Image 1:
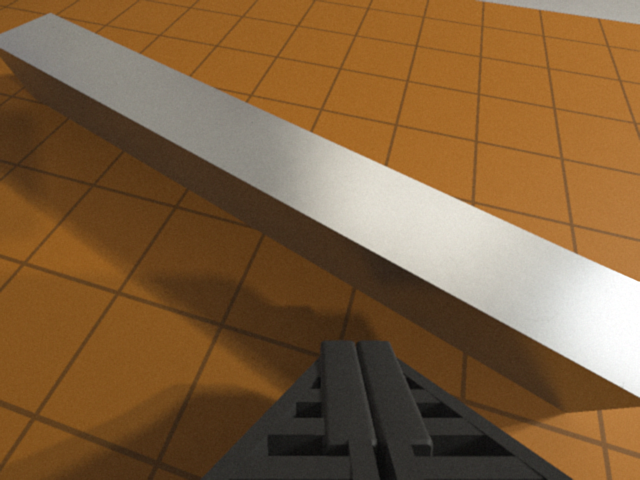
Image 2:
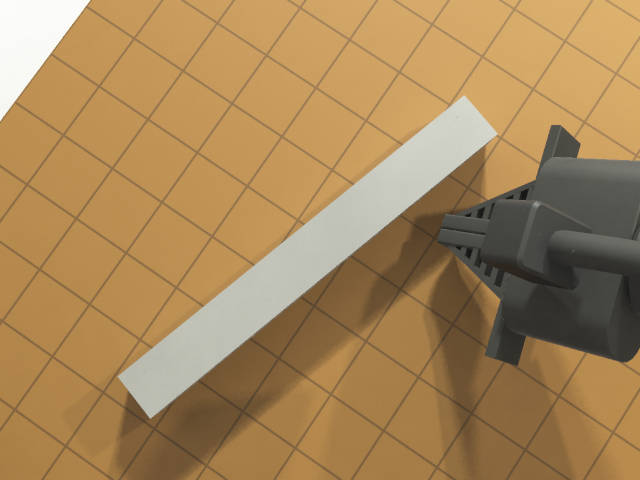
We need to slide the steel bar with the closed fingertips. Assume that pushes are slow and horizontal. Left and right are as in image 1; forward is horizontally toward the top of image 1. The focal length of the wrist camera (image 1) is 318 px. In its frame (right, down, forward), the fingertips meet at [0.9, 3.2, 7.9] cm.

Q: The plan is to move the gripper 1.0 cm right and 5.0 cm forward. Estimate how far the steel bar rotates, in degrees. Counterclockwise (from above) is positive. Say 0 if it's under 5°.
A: 13
